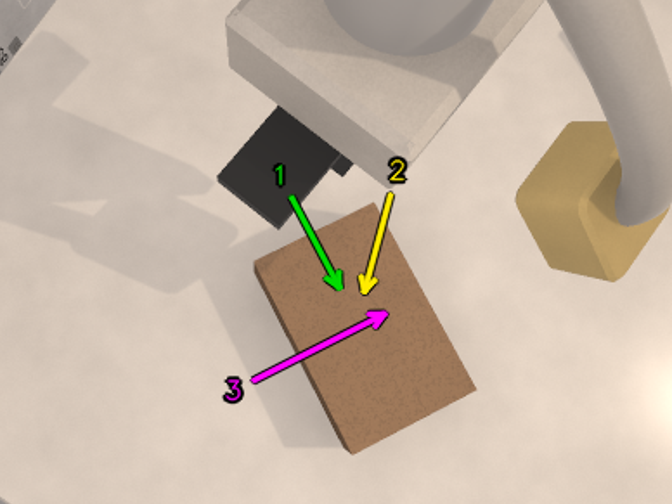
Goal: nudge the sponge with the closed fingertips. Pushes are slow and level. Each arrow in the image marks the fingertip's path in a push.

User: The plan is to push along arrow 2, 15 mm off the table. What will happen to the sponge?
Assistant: It slides, and turns counterclockwise by about 20° (seen from above).
